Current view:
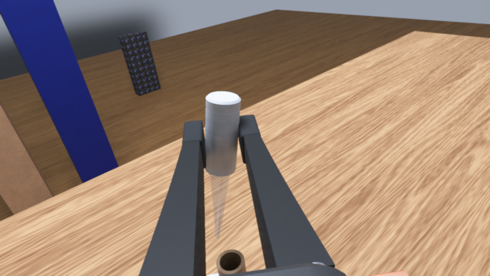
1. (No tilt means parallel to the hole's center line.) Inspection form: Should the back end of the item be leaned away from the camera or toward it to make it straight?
The back end should be leaned 2° toward the camera.

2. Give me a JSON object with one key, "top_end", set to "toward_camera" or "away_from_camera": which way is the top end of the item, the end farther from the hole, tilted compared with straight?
{"top_end": "away_from_camera"}

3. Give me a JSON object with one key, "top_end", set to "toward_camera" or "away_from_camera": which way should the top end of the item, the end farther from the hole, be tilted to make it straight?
{"top_end": "toward_camera"}

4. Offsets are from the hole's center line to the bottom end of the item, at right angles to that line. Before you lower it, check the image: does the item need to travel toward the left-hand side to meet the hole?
No

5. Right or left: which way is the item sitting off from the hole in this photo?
left

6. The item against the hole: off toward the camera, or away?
away

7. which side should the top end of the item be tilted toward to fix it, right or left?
left

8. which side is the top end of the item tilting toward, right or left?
right
